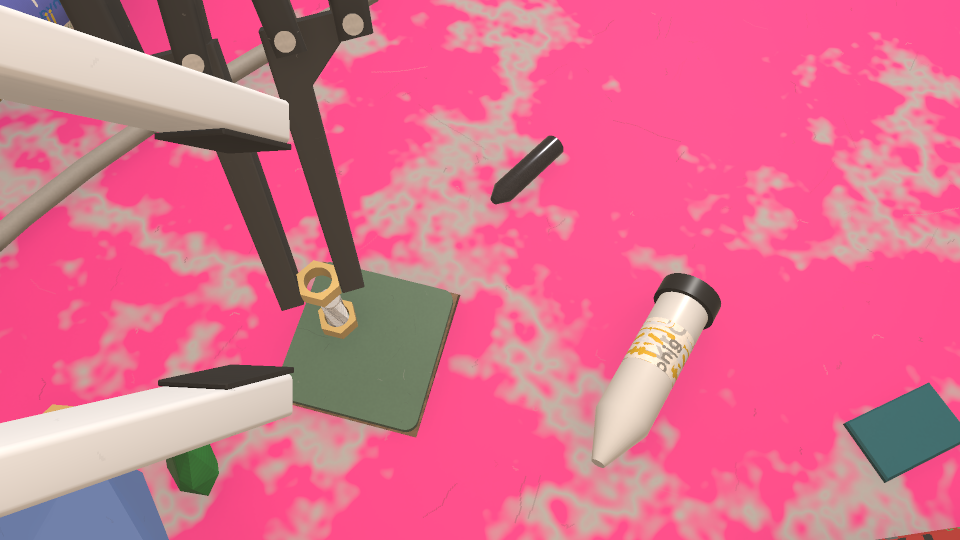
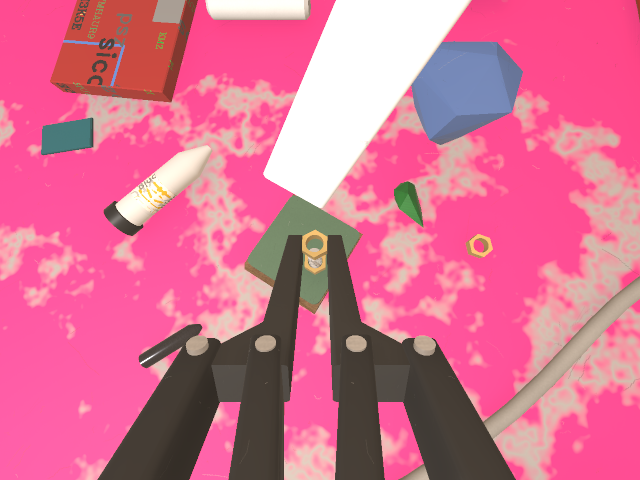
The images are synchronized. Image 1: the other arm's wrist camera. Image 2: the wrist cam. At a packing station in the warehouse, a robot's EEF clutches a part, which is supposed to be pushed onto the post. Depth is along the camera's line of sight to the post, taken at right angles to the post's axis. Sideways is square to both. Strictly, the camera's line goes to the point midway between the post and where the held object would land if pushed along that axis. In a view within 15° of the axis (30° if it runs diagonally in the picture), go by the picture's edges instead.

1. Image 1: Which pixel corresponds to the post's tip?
x=329, y=298

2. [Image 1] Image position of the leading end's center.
x=320, y=288

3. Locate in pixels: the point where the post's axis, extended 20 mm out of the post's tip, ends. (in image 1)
x=315, y=267

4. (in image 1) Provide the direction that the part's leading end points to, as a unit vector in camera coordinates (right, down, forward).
[-0.04, 0.41, 0.91]

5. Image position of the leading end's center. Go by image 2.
x=315, y=246

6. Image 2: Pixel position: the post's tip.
x=314, y=254

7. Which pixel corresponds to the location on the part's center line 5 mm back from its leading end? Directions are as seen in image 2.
x=314, y=243

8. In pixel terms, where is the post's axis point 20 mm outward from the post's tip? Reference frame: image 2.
x=312, y=240

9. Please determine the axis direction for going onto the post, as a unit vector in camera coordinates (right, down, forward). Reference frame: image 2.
[0.02, 0.29, 0.96]

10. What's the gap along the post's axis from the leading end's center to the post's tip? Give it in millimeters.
9.1 mm

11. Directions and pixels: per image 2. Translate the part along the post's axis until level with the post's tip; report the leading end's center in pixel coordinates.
x=316, y=252

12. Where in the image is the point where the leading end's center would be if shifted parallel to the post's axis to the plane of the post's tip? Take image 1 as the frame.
x=326, y=301

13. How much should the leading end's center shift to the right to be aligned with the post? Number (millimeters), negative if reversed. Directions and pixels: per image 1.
0.9

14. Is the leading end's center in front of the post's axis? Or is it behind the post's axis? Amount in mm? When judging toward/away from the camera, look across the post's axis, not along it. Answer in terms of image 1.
0.5 mm in front

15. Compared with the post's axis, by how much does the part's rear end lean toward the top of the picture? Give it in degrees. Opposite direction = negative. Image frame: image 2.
0

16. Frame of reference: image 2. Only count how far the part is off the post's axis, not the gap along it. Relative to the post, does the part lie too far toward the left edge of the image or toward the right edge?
It lies too far toward the right edge.

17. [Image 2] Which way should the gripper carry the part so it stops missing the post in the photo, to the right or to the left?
It should carry it to the left.

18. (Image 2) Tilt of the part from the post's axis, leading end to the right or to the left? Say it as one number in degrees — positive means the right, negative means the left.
2
